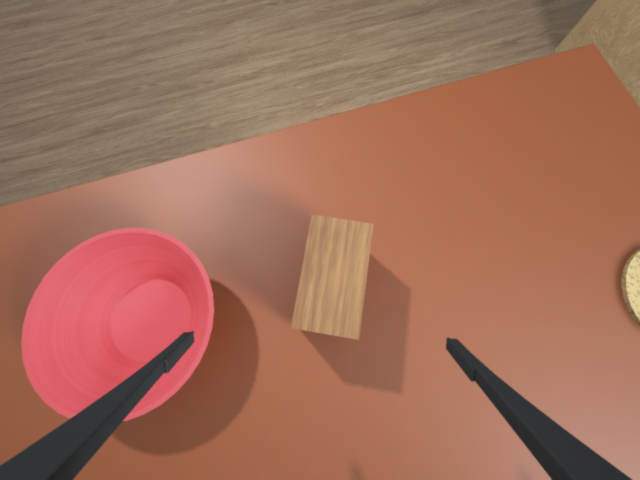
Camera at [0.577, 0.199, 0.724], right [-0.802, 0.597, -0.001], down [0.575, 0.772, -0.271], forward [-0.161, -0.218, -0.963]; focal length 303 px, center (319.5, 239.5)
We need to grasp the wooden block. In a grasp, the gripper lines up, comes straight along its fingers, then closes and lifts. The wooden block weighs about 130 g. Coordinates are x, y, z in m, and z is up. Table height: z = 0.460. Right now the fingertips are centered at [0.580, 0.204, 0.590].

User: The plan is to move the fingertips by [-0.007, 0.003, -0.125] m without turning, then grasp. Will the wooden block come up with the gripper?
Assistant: No
